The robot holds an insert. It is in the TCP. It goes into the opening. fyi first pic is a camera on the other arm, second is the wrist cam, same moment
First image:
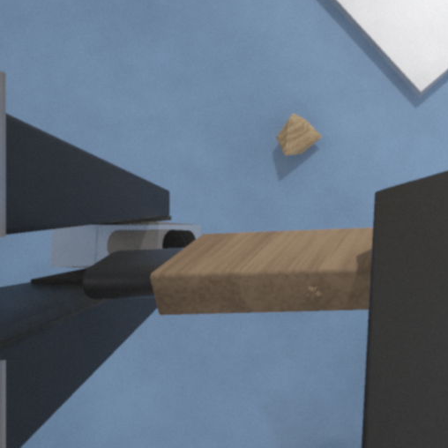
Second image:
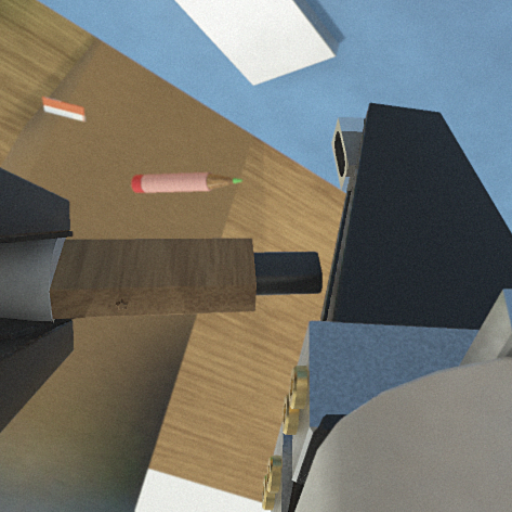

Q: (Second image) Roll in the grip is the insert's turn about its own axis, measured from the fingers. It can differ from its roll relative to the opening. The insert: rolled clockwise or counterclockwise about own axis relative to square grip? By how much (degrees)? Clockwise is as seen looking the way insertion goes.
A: clockwise, 31°
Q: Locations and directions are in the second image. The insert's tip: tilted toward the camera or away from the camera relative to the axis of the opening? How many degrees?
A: toward, 4°
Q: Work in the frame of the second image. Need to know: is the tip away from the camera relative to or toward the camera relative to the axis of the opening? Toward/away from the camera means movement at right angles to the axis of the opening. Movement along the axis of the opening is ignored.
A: toward
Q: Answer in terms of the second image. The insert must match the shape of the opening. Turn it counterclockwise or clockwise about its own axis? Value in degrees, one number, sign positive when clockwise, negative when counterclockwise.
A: 23
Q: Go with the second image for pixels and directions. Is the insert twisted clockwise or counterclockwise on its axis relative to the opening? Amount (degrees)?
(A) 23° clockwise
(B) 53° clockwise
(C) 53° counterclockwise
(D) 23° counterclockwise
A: D
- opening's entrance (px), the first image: [180, 244]
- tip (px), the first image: [105, 274]
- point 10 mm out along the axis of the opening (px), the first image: [224, 244]
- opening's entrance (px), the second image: [339, 153]
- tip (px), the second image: [319, 272]
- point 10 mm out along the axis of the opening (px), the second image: [295, 153]
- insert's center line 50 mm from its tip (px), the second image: [27, 278]
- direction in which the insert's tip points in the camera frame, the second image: [0.96, 0.01, 0.30]
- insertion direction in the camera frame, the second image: [0.93, -0.02, 0.36]
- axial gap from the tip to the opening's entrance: 10.4 mm
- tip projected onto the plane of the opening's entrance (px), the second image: [371, 269]
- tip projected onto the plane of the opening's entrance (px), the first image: [42, 273]
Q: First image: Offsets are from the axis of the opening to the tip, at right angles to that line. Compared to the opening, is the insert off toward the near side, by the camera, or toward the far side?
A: Toward the near side, 33.5 mm.
